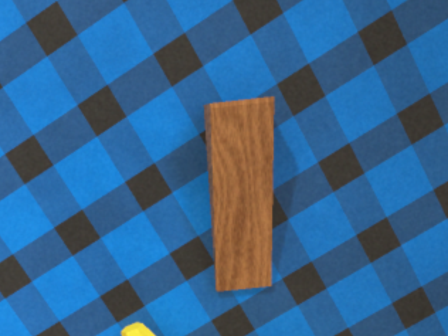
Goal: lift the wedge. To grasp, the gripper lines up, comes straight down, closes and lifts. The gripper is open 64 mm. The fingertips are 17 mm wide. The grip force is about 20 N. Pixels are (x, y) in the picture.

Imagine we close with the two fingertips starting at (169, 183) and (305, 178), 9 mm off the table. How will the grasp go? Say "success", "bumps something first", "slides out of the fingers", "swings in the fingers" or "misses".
success
